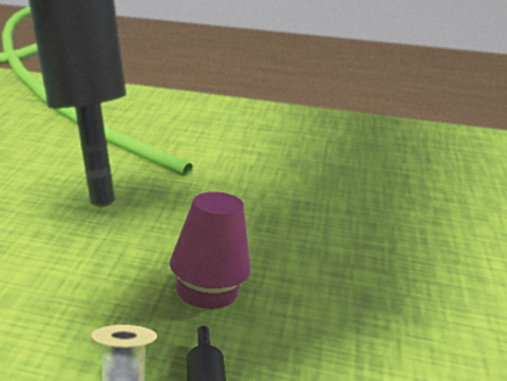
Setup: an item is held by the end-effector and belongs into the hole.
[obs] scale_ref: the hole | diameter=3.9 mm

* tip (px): (103, 204)
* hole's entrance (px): (124, 335)
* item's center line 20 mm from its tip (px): (79, 51)
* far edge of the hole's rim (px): (123, 331)
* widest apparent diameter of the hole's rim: 26 px
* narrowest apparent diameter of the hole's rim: 8 px
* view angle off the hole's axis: 71°

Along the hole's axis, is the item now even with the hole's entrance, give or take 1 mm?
no
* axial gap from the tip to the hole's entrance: 19.3 mm
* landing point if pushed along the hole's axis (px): (102, 337)
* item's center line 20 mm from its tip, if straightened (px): (104, 49)

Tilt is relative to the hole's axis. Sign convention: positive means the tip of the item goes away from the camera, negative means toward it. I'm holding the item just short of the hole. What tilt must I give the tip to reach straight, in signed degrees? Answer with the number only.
-8

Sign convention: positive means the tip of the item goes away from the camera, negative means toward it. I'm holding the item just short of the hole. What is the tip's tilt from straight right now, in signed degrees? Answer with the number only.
8

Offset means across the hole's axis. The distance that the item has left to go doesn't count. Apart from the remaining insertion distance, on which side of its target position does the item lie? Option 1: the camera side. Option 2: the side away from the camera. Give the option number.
1

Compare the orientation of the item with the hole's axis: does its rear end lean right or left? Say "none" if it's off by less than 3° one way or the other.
left

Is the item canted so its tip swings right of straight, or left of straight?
Right
